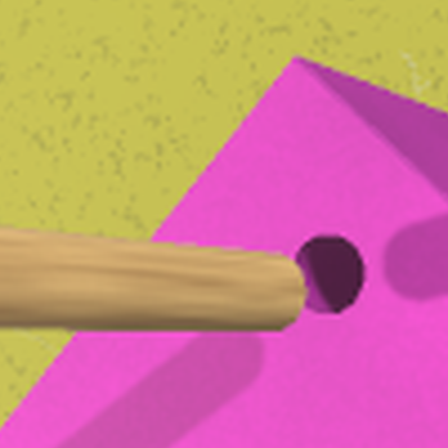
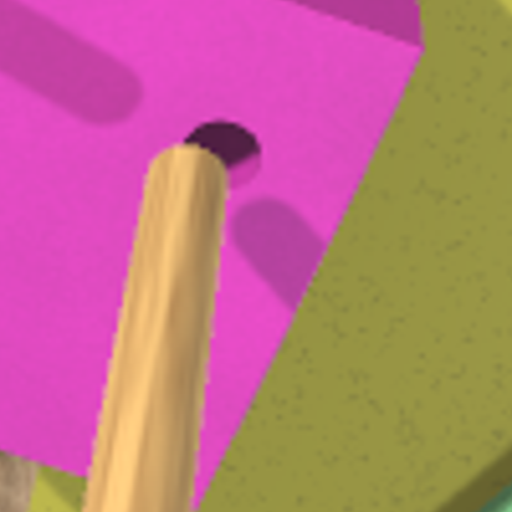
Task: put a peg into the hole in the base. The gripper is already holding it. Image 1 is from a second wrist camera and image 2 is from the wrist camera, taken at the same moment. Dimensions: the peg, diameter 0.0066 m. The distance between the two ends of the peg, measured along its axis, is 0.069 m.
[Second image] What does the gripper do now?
Move the peg 2.6 mm right and 1.2 mm to the far side. Then push it straight in.
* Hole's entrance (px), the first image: (327, 274)
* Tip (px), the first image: (270, 292)
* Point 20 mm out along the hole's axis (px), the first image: (216, 262)
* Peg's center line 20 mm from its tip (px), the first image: (136, 285)
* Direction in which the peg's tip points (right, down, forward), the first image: [0.53, 0.06, 0.85]
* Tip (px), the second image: (187, 180)
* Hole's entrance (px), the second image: (221, 156)
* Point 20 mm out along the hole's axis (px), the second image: (211, 291)
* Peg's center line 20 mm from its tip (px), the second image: (166, 316)
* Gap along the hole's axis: 6.4 mm
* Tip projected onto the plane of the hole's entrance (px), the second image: (191, 141)
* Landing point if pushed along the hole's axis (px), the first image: (303, 294)
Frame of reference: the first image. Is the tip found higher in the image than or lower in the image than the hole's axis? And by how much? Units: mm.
1.9 mm lower
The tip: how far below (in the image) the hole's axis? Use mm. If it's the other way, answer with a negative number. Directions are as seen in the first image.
1.9
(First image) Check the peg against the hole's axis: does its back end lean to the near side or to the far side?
Far side
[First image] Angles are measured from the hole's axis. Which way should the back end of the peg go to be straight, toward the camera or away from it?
Toward the camera, by 2°.
